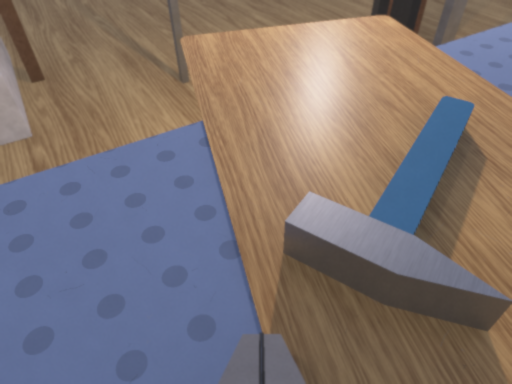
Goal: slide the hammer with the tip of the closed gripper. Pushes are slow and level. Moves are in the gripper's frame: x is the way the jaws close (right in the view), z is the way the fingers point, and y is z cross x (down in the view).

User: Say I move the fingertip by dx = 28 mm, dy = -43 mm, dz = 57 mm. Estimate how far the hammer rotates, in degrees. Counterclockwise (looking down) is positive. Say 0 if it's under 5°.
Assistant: -27

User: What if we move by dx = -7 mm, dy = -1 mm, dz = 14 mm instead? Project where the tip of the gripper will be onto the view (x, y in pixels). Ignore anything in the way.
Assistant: (245, 322)

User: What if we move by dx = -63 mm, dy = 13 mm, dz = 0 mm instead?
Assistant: (105, 372)

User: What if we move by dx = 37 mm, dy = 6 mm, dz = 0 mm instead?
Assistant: (354, 357)

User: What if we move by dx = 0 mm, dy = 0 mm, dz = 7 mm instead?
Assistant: (261, 333)
